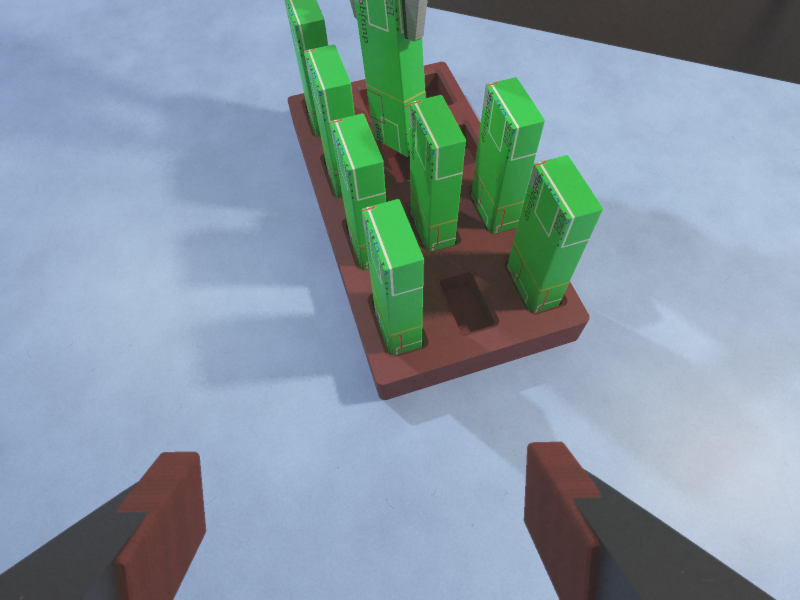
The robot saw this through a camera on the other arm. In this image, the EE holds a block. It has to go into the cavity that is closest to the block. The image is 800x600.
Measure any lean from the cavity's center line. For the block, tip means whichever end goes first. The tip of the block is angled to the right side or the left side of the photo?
It is angled to the right side.
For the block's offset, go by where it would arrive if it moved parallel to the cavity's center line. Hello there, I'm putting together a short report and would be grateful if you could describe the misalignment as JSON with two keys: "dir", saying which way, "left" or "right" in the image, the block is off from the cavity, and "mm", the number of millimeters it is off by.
{"dir": "left", "mm": 1.4}
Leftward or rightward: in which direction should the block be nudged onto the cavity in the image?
Rightward
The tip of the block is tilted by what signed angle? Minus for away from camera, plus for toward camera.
+11°
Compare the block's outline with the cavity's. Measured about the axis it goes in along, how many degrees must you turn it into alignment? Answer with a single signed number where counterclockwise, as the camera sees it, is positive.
-24 degrees
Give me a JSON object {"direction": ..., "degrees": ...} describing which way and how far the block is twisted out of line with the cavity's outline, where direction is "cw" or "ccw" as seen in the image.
{"direction": "ccw", "degrees": 24}
